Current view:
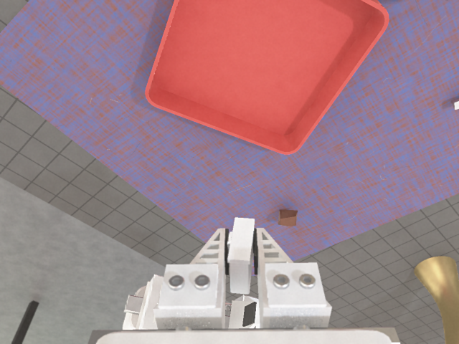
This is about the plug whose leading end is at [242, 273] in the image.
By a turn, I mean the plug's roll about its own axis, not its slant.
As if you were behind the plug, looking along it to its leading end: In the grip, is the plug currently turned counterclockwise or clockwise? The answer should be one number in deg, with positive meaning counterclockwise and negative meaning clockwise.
-7.0
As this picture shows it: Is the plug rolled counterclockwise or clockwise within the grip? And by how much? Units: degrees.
clockwise, 7.0 degrees
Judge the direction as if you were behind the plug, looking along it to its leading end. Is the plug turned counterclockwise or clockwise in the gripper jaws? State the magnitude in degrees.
clockwise, 7.0 degrees
